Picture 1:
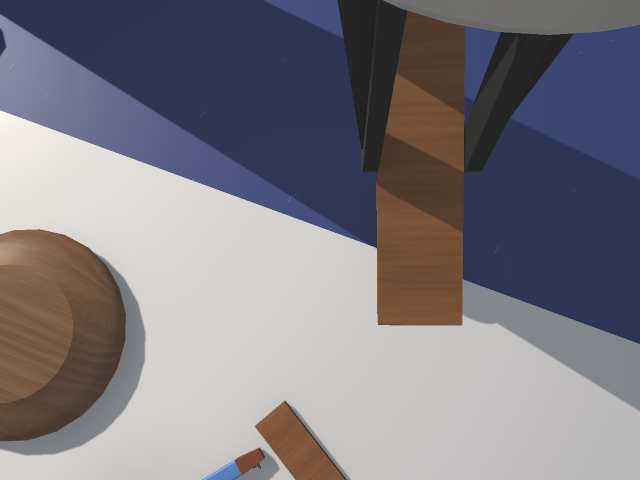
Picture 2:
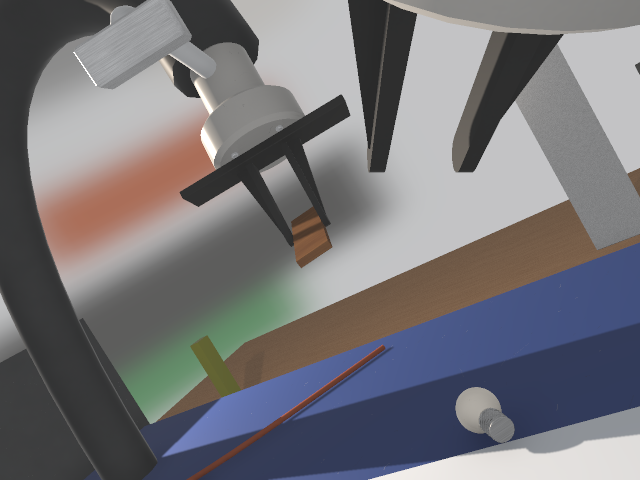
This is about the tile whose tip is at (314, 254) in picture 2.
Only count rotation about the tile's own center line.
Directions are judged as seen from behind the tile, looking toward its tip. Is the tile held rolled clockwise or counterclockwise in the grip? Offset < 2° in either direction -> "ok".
clockwise

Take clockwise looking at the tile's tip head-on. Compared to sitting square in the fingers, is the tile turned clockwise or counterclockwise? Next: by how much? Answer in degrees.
counterclockwise, 4°

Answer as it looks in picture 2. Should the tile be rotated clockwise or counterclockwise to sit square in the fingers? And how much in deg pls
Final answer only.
clockwise, 4°
